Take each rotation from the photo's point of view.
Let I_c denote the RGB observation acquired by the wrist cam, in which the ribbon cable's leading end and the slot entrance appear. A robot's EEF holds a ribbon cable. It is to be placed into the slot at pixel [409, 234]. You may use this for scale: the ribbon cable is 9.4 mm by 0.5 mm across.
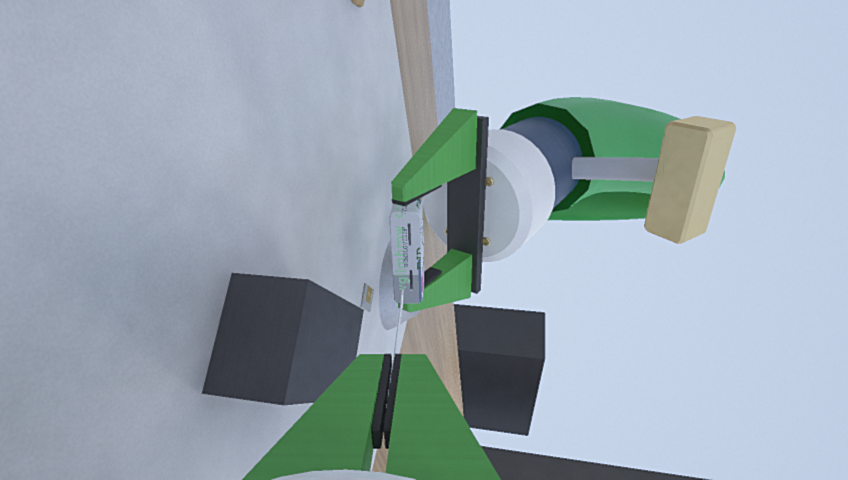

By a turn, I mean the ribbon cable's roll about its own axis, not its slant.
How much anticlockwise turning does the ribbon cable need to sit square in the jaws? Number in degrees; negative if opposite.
5.6
